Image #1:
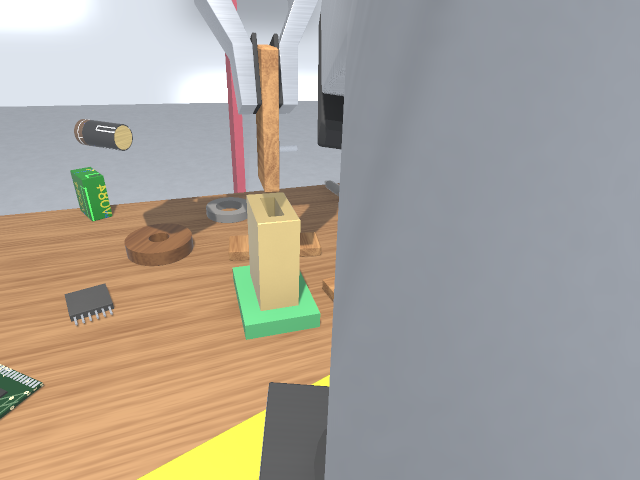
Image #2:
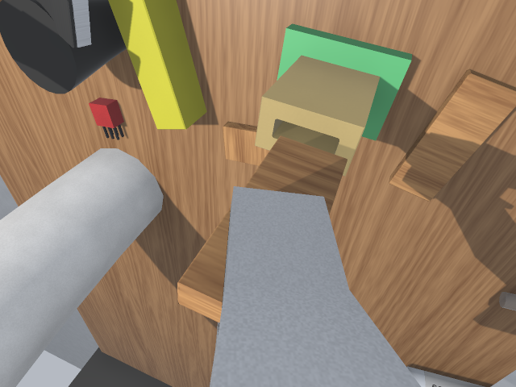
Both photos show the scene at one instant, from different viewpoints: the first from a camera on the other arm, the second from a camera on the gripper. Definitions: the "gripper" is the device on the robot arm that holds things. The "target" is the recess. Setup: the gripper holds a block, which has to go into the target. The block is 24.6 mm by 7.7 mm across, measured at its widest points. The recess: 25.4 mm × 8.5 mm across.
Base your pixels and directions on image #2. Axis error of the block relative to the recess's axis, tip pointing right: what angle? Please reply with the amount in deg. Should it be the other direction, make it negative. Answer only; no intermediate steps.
0
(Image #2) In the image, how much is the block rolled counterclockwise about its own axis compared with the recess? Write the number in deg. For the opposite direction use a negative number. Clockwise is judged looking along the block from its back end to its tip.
-1
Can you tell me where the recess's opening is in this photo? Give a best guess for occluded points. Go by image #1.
[271, 206]
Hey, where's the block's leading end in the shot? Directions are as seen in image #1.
[268, 184]
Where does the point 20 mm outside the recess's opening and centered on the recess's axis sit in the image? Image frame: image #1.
[271, 170]
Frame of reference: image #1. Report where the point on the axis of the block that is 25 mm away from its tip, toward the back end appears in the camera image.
[267, 138]
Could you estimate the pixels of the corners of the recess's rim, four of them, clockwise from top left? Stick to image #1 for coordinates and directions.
[259, 198], [274, 197], [284, 215], [268, 216]
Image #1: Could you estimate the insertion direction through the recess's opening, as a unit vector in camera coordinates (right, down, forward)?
[-0.04, 0.88, 0.48]
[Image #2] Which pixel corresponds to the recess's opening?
[304, 138]
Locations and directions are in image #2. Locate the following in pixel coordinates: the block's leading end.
[310, 154]
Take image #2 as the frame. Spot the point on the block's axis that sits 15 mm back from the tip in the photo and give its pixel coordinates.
[299, 178]
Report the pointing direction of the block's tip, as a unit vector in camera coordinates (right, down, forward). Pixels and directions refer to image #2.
[0.37, -0.59, 0.72]
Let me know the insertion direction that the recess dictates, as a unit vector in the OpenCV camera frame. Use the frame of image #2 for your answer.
[0.37, -0.59, 0.72]
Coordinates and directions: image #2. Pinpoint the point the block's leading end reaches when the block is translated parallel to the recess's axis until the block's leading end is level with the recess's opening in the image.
[317, 140]
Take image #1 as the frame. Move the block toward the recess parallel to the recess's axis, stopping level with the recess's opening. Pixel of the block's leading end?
[268, 202]
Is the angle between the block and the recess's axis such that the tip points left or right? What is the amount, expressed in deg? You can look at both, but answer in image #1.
0 degrees
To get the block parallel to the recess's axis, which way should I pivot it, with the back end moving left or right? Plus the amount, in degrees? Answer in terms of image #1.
0 degrees
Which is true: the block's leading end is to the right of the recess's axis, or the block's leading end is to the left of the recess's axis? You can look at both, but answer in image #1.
Left
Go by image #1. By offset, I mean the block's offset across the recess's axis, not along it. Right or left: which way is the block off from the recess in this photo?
It's off to the left.
